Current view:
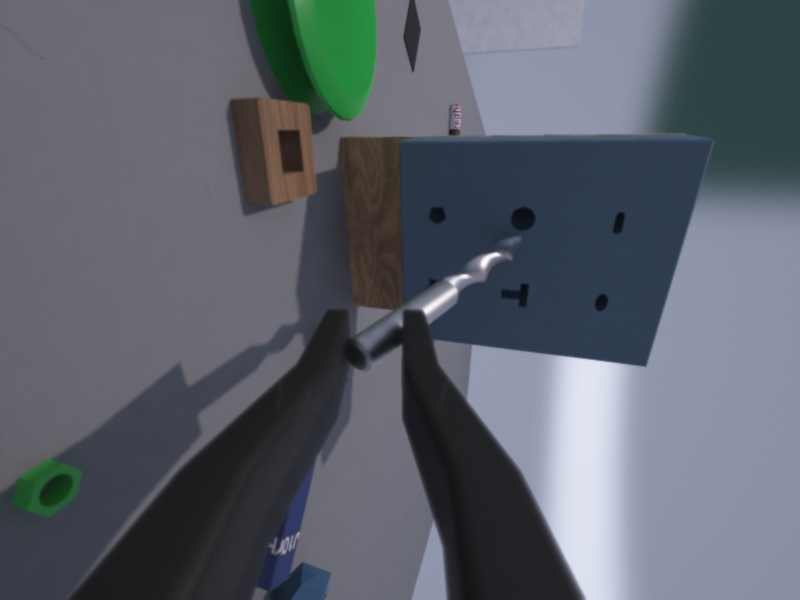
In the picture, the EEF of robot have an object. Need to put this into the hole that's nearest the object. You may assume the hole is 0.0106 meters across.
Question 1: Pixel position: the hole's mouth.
(522, 219)
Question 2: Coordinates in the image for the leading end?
(514, 244)
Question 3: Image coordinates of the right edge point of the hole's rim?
(535, 219)
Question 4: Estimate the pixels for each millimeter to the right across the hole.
2.3
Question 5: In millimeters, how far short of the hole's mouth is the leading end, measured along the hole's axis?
Unclear when looking along the axis: about 0 to 8 mm. A side view would help.
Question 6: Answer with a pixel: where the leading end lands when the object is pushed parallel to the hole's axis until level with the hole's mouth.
(514, 243)
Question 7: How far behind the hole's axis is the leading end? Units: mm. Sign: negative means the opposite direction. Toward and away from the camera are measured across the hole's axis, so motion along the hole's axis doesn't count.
11.4
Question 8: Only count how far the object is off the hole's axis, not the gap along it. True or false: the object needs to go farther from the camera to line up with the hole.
False
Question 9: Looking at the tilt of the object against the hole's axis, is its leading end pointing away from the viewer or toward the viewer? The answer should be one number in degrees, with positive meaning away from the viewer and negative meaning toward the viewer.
-1
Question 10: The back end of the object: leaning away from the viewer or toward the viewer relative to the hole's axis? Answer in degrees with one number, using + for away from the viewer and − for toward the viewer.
1
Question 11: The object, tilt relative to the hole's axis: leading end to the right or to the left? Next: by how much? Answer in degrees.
Right, 22°
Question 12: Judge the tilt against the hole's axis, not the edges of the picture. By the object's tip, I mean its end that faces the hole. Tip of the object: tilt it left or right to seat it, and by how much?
Left by 22°
